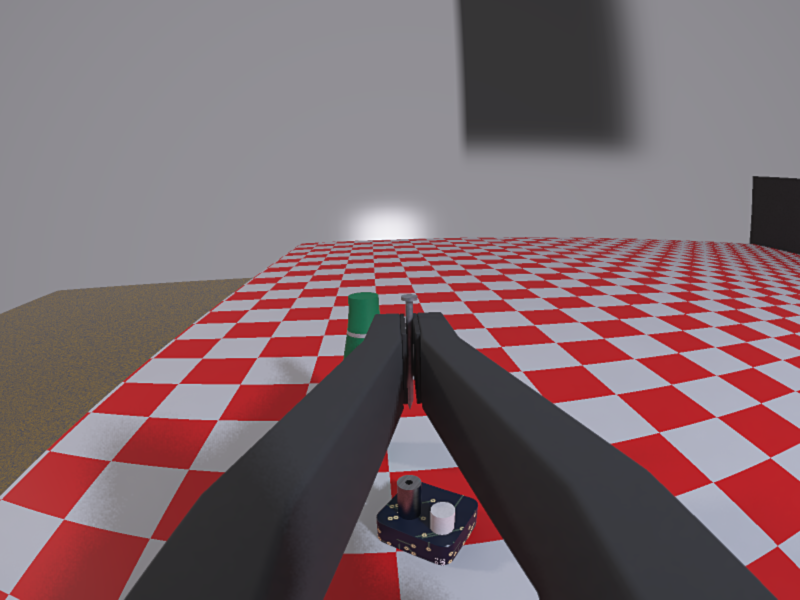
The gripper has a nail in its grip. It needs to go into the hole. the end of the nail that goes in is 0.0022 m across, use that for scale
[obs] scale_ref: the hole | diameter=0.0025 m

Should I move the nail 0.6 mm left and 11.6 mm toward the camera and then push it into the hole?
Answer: Yes. It's already straight, so go ahead.
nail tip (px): (409, 409)
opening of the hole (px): (409, 482)
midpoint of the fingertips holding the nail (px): (409, 345)
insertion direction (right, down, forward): [0.02, 0.97, 0.25]
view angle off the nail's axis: 60 degrees
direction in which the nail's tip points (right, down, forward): [0.01, 0.97, 0.25]
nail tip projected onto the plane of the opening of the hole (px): (410, 461)
